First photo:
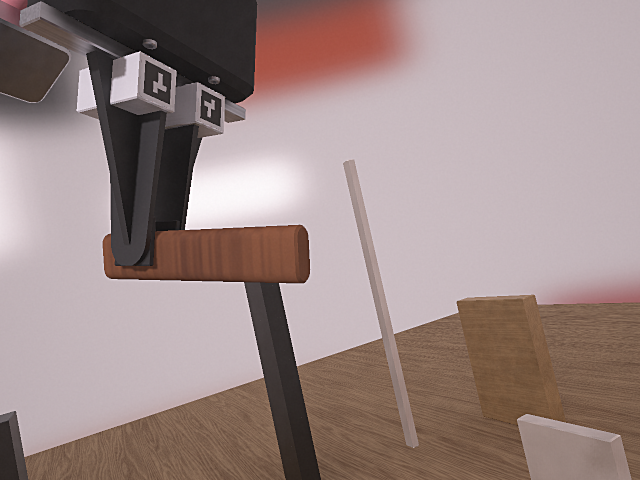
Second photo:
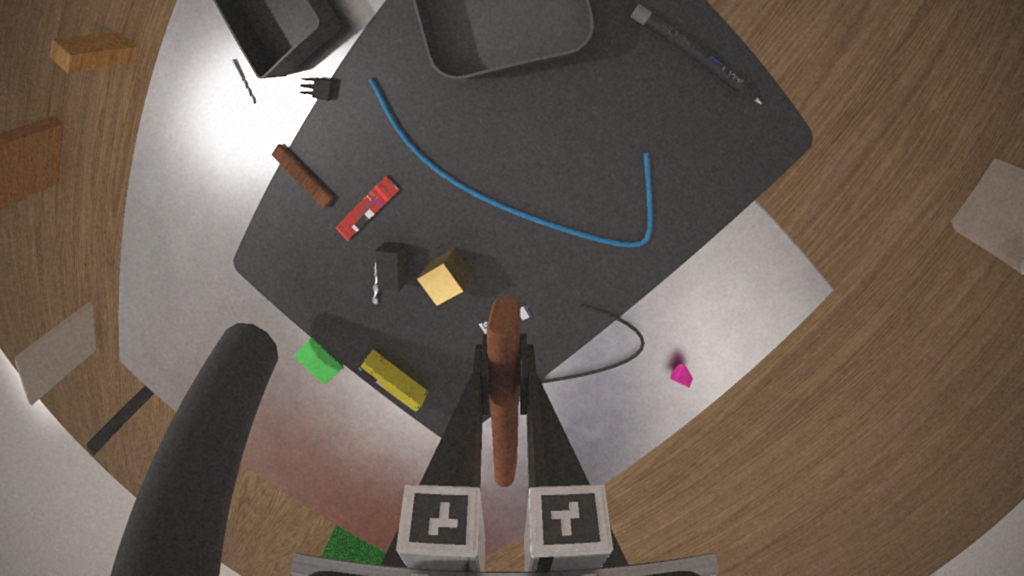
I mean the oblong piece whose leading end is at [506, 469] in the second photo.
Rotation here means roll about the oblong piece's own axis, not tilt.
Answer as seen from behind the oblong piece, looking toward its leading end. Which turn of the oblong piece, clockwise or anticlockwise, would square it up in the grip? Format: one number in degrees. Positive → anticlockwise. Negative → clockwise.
9
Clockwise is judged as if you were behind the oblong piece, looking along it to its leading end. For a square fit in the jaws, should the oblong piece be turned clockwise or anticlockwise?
Anticlockwise
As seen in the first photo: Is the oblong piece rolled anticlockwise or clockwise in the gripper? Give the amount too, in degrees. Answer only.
9° anticlockwise
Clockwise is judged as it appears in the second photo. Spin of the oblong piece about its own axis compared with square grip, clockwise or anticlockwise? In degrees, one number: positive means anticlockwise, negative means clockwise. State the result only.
-9
